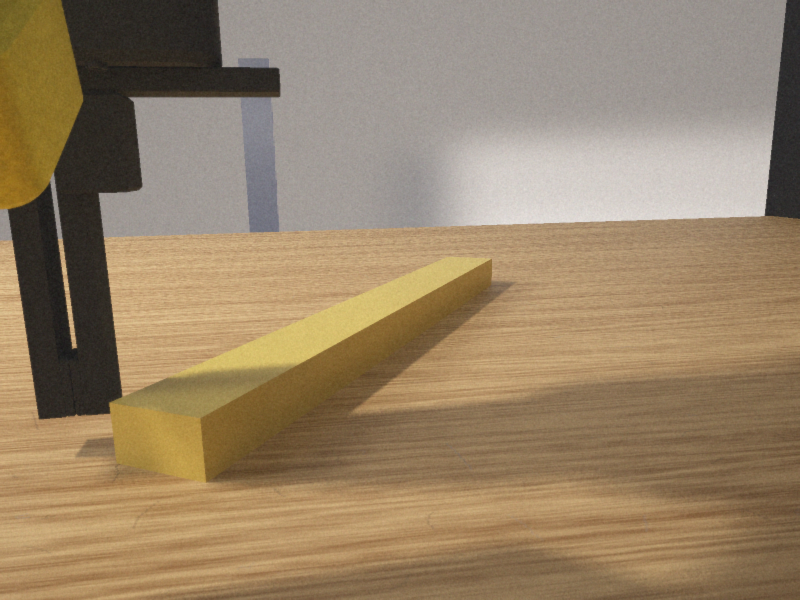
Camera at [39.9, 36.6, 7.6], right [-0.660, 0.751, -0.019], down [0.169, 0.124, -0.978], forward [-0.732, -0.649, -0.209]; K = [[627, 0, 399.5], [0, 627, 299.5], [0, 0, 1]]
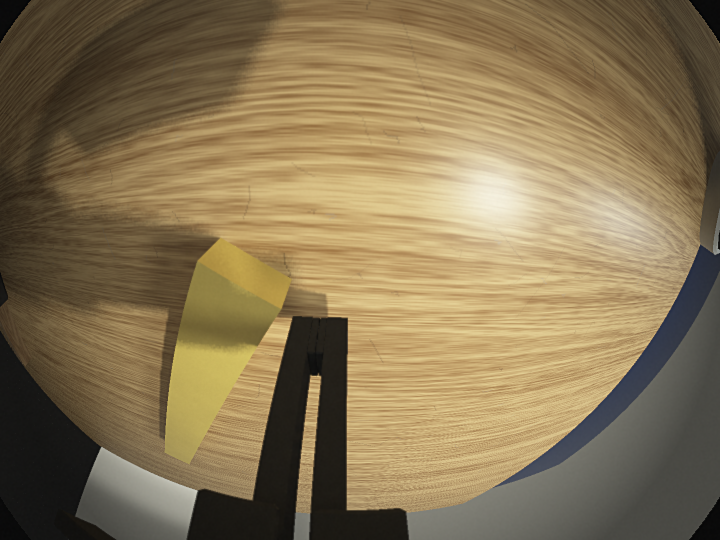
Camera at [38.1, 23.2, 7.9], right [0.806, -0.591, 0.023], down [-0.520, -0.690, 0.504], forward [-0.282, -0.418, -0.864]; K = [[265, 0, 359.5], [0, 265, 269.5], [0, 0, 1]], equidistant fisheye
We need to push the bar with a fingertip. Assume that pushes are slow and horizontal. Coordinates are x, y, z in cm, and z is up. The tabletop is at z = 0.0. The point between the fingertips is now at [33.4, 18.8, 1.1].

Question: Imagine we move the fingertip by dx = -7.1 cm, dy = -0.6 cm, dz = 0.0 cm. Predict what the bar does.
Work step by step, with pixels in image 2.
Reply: The push goes from [321, 329] to [227, 392].
In image 2, it goes mostly left.
The center of mass is at [189, 414]. Projected to the push's height, it's at [188, 418].
The push's line passes through the center of mass.
Pushing left, through the center of mass, slides it with almost no turn.
Answer: It slides along with almost no turn.

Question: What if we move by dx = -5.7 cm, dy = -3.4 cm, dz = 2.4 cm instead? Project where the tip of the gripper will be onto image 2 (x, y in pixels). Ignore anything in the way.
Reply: [276, 453]
